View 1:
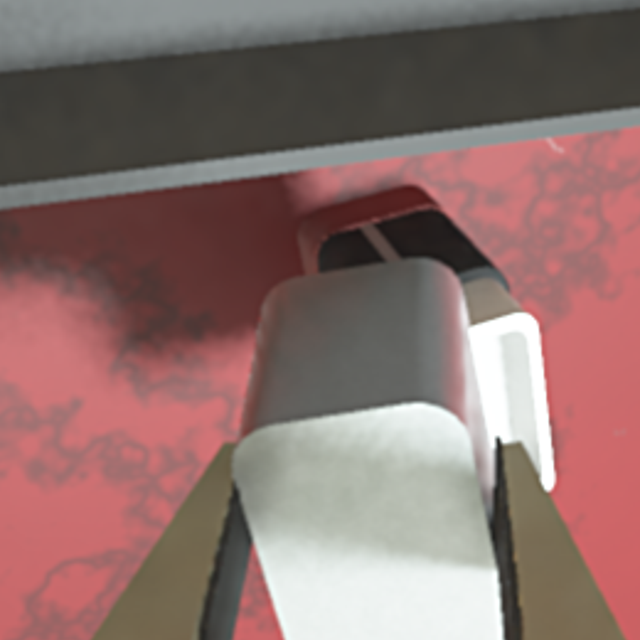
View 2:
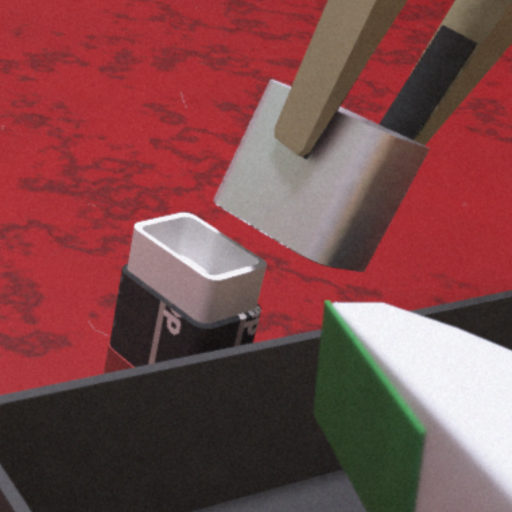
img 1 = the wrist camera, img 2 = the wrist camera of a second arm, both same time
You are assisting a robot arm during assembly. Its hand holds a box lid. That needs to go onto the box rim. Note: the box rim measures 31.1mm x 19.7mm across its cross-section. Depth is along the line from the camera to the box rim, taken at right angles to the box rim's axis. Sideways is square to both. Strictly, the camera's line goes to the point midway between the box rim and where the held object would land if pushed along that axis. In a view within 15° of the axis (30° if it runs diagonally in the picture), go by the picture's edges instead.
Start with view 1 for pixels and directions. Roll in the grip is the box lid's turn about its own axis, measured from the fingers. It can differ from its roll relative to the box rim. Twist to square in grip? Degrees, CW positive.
+10°
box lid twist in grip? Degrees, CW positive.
-10°
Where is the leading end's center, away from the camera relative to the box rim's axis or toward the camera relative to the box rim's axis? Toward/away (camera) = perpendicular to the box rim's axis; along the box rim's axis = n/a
toward
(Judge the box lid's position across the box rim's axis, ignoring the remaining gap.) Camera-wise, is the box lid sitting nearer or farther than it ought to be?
nearer
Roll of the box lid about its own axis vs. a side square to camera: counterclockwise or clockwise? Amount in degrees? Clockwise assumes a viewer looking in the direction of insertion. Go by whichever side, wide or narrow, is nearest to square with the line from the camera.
counterclockwise, 14 degrees
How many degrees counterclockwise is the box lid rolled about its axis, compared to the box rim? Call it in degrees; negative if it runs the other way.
3
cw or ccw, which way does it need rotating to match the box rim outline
cw
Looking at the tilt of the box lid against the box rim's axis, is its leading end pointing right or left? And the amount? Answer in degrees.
right, 18 degrees
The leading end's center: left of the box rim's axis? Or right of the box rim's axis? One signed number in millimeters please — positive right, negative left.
-7.9
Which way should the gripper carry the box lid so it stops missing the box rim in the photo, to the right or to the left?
It should carry it to the right.
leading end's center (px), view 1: (382, 391)
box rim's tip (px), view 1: (479, 426)
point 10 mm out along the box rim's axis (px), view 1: (507, 463)
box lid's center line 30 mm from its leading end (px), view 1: (376, 540)
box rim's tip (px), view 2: (199, 244)
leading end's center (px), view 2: (287, 235)
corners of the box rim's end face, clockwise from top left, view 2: (129, 224), (187, 211), (272, 265), (212, 281)
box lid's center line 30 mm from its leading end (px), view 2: (344, 121)
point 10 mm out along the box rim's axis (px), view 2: (206, 208)
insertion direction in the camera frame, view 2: [-0.10, 0.86, 0.50]
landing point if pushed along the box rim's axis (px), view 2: (281, 259)
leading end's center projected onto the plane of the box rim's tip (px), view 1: (367, 368)
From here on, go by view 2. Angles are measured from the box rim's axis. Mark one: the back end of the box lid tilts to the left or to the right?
right
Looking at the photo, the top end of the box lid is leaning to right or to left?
right
